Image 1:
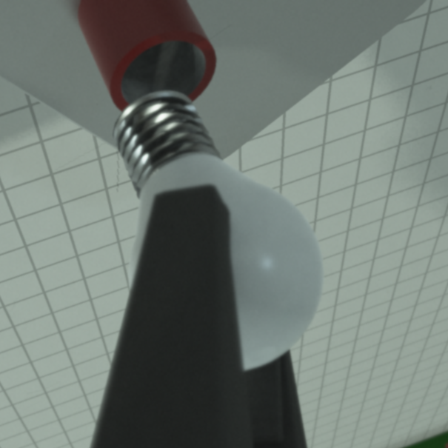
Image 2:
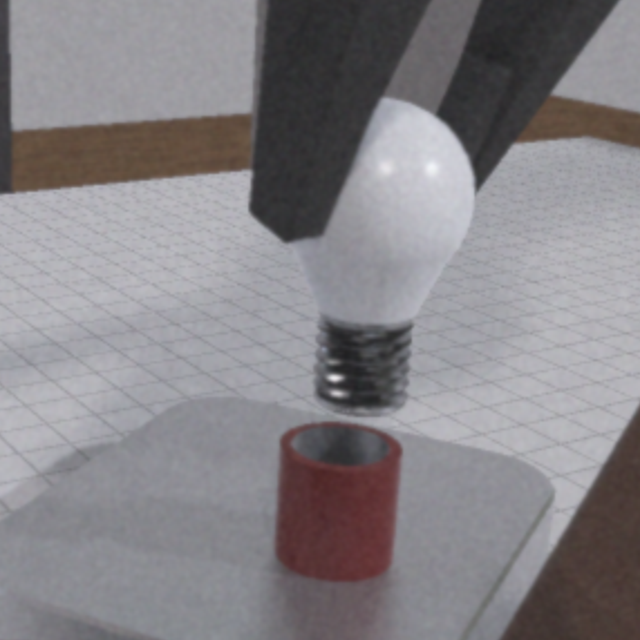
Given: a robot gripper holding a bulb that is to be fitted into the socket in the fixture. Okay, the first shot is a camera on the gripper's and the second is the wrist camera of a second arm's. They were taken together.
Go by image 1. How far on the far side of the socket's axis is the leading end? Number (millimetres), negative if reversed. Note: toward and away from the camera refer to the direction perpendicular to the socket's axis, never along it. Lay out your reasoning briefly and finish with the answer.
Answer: Image 1: leading end at [153, 121], socket at [163, 76]
Image 2: leading end at [359, 400], socket at [340, 445]
Let g be the gap along the axis, d the offset away from image 1's camera, and s the offset to the right in image 1
s ≈ -3.9 mm
In image 1 it looks 4.6 mm out along the axis: 0.74 g + 0.68 d + 0.01 s = 4.6
In image 2 it looks 1.9 mm across the axis (right is positive): 0.64 d - 0.77 s = 1.9
Solving: g = 7.9 mm, d = -1.7 mm
=> -1.7
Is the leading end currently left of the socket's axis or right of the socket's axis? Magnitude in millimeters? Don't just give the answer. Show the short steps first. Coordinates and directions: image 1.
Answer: Leading end at [153, 121], socket at [163, 76]
Gap along the axis ≈ 8.0 mm
Pushed straight in, it lands at [134, 81]
Its miss has a component of 28.4 px left
Scale that way ≈ 7.2 px/mm
Offset = 28.4 / 7.2 = 3.9 mm
=> left, 3.9 mm
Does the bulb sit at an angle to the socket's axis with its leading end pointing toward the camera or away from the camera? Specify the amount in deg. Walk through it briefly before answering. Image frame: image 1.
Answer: Leading end at [153, 121]
30 mm back along its center line: [237, 301]
If it were straight, that would be at [237, 301]
The difference has a component of 0.0 px away from the camera
At about 3.98 px/mm, that's 0.0 / 3.98 = 0.0 mm
Its rear end leans asin(0.0 / 30) = 0° that way
=> 0°
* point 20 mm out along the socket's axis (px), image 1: [215, 181]
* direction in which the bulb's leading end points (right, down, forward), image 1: [-0.32, -0.79, 0.52]
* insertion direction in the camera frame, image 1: [-0.32, -0.79, 0.52]
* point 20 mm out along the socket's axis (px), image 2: [351, 298]
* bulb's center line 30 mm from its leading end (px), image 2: [376, 163]
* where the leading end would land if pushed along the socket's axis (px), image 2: [354, 459]
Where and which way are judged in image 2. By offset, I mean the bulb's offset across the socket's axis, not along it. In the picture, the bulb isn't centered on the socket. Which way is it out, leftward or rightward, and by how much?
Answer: Rightward, 1.9 mm
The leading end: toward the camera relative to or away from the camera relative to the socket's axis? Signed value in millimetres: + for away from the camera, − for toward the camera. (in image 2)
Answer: -3.9
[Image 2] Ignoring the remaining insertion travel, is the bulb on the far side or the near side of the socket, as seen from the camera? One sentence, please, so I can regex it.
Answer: It is on the near side.
